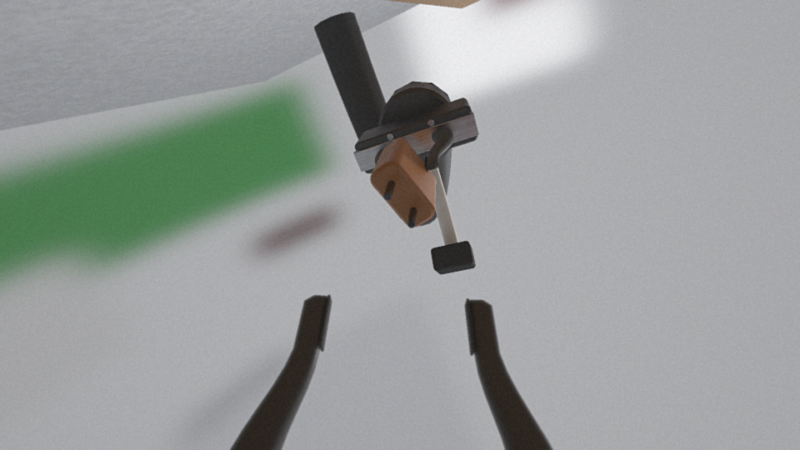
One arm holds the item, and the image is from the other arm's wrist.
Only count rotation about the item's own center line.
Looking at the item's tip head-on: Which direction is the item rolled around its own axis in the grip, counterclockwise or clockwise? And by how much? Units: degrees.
Counterclockwise, 19 degrees
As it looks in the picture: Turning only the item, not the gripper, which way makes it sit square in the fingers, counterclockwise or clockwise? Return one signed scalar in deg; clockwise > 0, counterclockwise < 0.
19
